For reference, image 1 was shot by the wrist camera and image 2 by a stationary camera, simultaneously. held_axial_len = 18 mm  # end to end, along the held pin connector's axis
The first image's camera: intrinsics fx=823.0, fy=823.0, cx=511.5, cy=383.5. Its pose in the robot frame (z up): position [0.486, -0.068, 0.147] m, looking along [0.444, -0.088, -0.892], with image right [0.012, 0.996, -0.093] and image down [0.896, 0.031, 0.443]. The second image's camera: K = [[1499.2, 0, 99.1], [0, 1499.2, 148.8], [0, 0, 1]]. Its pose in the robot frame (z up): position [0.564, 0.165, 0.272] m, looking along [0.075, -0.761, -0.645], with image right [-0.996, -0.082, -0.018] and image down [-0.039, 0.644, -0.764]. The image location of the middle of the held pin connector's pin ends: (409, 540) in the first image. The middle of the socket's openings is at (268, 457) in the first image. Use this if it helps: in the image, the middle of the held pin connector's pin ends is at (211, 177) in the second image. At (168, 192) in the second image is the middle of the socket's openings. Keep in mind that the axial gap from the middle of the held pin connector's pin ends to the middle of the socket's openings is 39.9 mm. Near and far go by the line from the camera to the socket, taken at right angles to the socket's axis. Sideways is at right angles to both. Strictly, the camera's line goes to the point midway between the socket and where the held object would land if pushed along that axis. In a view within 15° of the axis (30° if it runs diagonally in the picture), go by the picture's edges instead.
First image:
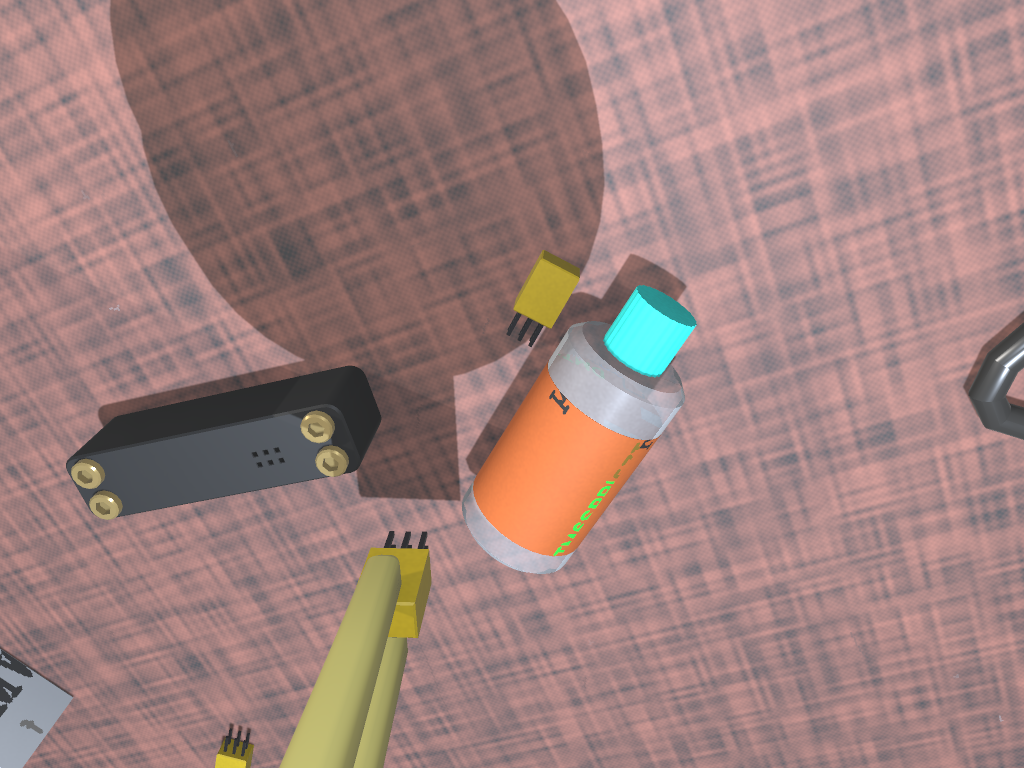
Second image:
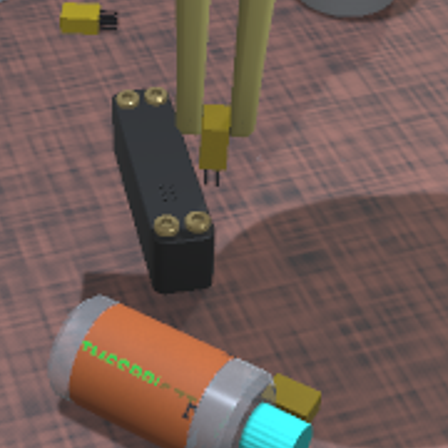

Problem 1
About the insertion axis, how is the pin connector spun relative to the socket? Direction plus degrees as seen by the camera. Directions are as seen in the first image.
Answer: CW 14°

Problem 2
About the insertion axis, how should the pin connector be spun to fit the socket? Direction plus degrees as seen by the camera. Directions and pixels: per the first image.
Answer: CCW 14°

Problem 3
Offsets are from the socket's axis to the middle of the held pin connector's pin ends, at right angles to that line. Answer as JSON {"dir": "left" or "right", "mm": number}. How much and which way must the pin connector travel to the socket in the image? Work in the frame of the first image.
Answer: {"dir": "left", "mm": 28.6}

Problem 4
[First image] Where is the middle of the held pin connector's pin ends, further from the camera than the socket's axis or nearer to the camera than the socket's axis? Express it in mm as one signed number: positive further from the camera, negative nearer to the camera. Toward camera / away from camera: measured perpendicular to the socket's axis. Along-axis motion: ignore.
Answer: -28.5

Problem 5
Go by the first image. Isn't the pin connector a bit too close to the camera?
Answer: Yes
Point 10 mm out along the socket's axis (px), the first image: (249, 484)
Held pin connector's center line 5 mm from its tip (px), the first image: (403, 560)
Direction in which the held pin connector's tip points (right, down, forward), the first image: [0.07, -0.42, 0.90]
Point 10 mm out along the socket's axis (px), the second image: (168, 164)
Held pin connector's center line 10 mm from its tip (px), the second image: (213, 144)
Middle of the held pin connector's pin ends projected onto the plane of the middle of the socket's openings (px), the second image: (206, 299)
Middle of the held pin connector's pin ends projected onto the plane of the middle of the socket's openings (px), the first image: (450, 416)
